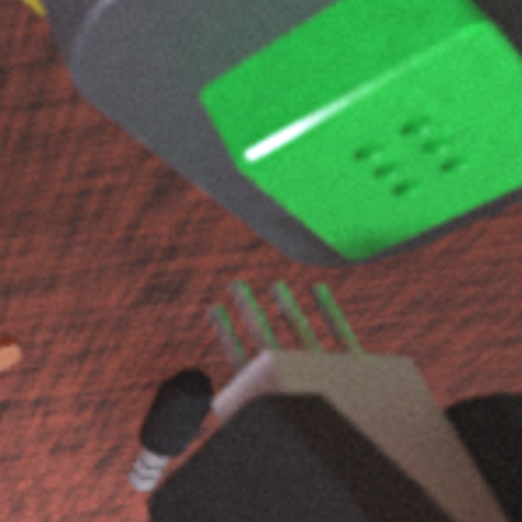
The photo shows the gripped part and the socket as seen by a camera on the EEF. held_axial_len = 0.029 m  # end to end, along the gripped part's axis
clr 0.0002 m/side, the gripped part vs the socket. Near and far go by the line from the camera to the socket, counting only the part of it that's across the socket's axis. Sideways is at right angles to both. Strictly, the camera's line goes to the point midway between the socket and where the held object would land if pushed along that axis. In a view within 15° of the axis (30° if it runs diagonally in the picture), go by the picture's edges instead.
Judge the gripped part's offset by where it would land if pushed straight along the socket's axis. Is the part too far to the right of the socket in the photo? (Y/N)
N

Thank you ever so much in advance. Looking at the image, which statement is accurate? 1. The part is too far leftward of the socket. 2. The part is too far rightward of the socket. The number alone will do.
1

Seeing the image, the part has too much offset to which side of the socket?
The left

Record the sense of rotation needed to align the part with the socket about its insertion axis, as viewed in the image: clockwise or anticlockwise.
clockwise

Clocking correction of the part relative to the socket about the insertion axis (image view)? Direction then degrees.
CW 33.0 deg

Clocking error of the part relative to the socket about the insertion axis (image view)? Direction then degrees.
CCW 33.0 deg

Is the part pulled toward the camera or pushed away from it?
pushed

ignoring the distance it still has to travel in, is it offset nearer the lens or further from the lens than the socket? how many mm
further from the lens, 2.4 mm
